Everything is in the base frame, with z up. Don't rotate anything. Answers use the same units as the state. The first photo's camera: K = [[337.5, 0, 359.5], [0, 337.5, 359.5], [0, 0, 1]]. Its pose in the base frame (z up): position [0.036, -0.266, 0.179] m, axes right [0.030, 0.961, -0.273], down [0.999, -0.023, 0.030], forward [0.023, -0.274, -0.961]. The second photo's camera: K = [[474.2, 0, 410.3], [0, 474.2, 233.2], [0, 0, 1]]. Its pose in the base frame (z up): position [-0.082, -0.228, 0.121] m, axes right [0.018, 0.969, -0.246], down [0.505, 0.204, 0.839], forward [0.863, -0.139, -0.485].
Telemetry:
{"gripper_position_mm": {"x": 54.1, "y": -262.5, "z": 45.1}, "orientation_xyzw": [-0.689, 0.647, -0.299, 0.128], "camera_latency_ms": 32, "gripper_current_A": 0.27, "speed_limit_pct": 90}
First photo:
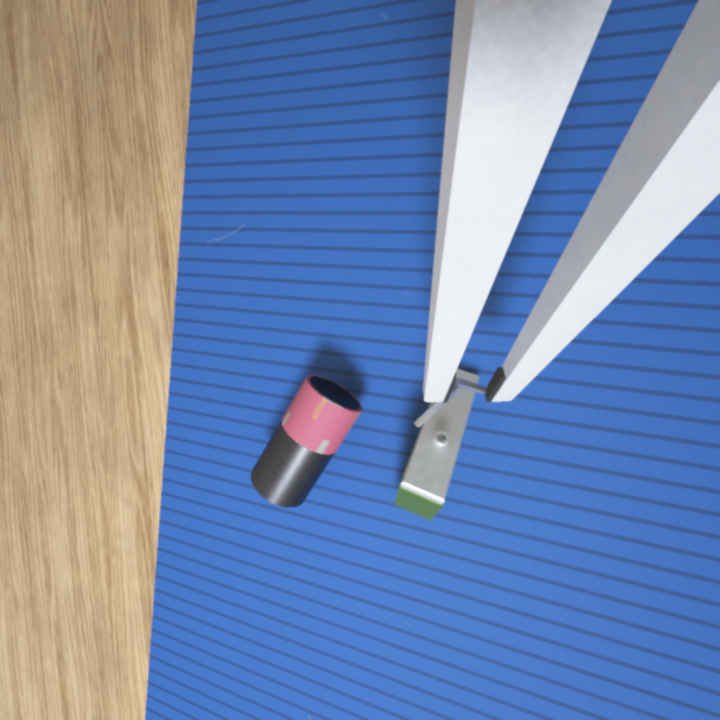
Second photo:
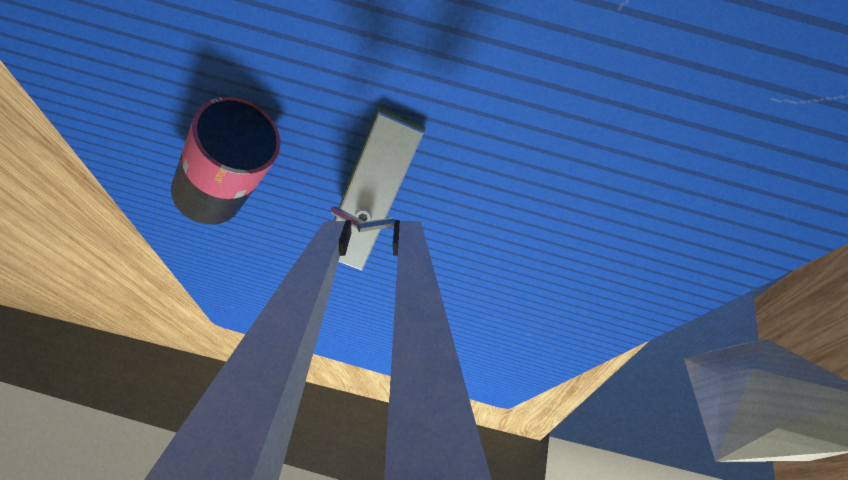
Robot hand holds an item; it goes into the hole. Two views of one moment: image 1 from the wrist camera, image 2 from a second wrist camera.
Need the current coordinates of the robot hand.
{"x": 54.1, "y": -262.5, "z": 45.1}
